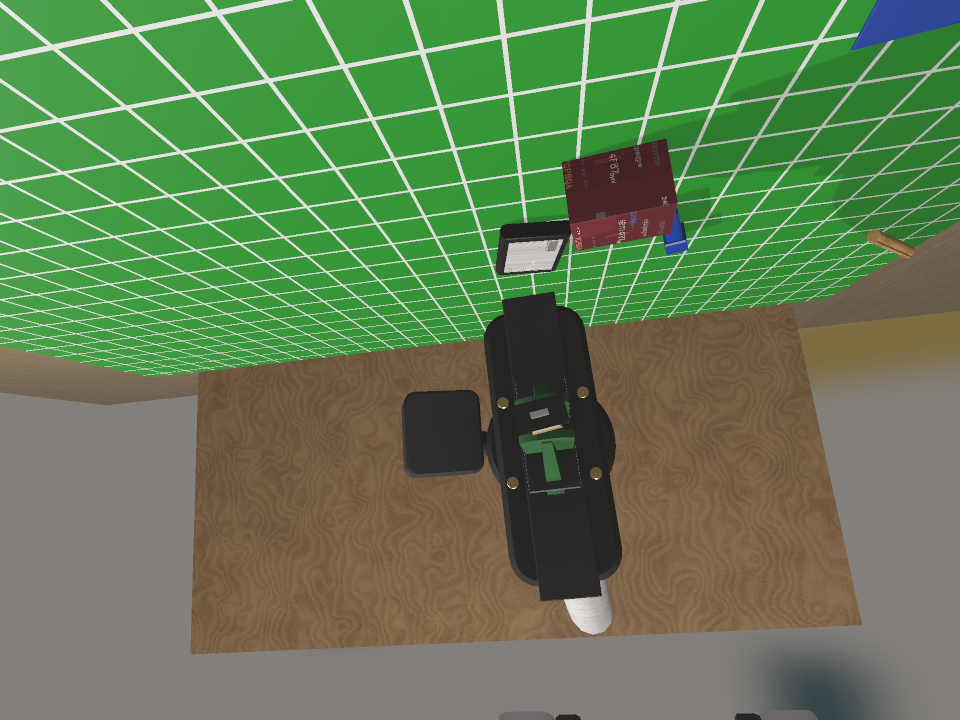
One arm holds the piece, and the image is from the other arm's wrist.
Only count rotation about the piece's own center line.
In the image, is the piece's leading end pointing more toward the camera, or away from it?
toward

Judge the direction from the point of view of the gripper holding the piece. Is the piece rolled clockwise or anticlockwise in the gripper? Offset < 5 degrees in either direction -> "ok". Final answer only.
clockwise
